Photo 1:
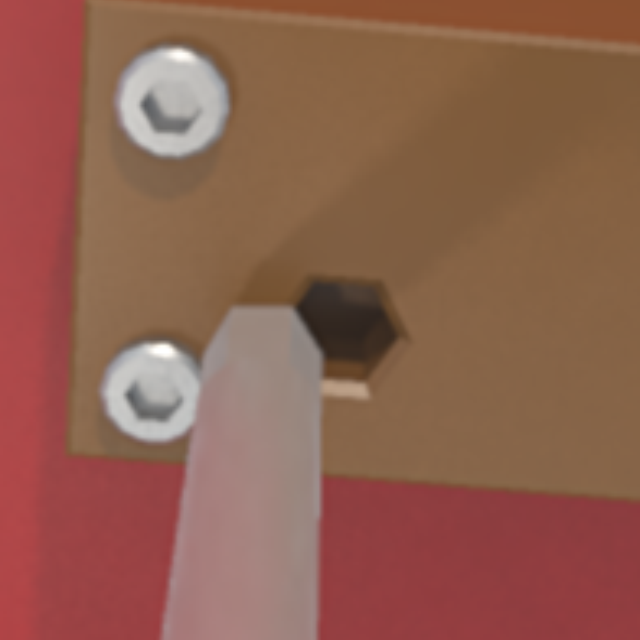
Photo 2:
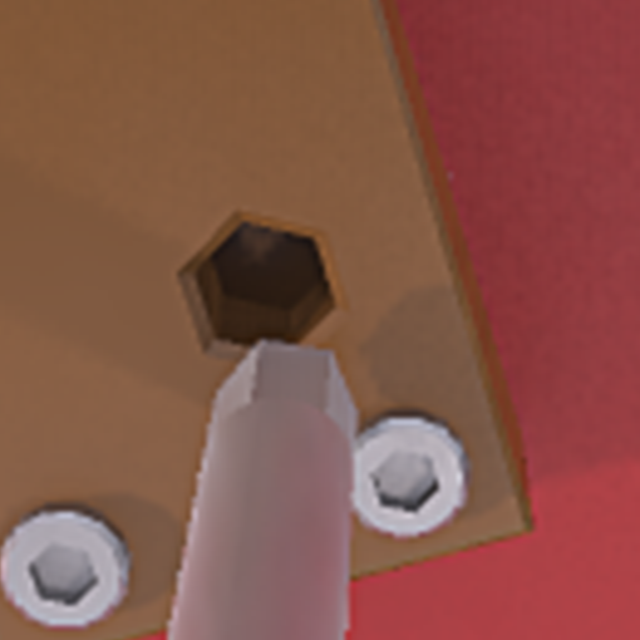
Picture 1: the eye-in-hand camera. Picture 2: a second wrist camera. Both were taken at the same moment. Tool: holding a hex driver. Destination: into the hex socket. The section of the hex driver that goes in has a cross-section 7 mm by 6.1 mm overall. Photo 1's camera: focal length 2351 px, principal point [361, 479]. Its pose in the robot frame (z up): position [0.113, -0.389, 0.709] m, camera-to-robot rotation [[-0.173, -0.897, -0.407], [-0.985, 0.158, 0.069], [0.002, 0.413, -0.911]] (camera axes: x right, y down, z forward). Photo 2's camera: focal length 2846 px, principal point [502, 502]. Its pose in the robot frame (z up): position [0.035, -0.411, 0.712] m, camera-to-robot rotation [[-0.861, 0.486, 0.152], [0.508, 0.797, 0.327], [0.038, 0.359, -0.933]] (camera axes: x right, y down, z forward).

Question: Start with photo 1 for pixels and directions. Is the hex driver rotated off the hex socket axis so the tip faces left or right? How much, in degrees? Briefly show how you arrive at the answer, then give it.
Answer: Tip at [263, 352]
30 mm back along its center line: [245, 573]
If it were straight, that would be at [240, 576]
The difference has a component of 4.5 px right
At about 20.75 px/mm, that's 4.5 / 20.75 = 0.2 mm
Its tail end leans asin(0.2 / 30) = 0° that way
So: 0°
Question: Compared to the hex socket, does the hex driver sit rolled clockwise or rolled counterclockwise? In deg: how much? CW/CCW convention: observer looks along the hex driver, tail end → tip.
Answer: counterclockwise, 5°
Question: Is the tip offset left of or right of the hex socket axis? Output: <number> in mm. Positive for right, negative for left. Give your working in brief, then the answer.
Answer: Tip at [263, 352], hex socket at [339, 336]
Gap along the axis ≈ 3.8 mm
Pushed straight in, it lands at [265, 329]
Its miss has a component of 74.5 px left
Scale that way ≈ 16.3 px/mm
Offset = 74.5 / 16.3 = 4.6 mm
So: -4.6
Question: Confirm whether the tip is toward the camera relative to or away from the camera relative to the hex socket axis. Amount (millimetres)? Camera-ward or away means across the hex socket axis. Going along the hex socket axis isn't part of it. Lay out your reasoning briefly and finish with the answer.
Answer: Photo 1: tip at [263, 352], hex socket at [339, 336]
Photo 2: tip at [287, 400], hex socket at [264, 293]
Let g be the gap along the axis, d the offset away from photo 1's camera, and s the offset to the right in photo 1
s ≈ -4.6 mm
In photo 1 it looks 1.0 mm out along the axis: 0.36 g + 0.93 d + 0.04 s = 1.0
In photo 2 it looks 5.1 mm out along the axis: 0.29 g - 0.42 d - 0.86 s = 5.1
Solving: g = 3.7 mm, d = -0.2 mm
So: toward, 0.2 mm
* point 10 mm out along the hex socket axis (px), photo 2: [256, 354]
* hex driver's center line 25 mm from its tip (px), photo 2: [263, 593]
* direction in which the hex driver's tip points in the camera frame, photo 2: [-0.03, -0.35, 0.93]
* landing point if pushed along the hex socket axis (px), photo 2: [290, 376]
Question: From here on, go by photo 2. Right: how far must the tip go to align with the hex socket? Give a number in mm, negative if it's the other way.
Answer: -1.8
